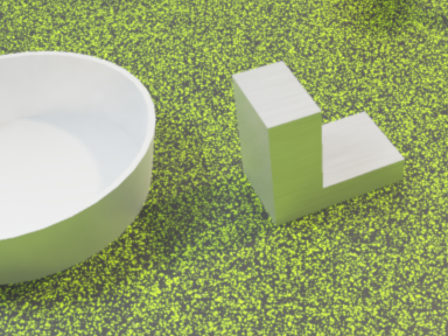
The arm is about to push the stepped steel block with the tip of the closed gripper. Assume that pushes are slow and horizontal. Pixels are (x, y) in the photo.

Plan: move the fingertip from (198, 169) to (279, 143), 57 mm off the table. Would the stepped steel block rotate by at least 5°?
Yes.
